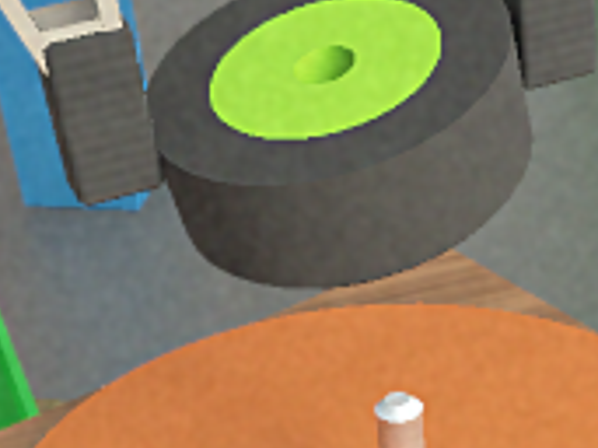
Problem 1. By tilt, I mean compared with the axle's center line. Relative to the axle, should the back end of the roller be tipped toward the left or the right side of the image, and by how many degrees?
Toward the right side, 10 degrees
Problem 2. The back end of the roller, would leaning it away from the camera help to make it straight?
Yes
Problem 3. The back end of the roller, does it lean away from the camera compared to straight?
No
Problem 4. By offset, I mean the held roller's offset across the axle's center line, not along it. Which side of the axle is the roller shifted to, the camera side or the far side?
The far side, 8.1 mm.
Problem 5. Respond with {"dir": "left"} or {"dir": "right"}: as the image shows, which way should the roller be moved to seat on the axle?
{"dir": "right"}
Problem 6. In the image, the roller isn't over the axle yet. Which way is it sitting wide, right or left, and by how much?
Left, 2.5 mm
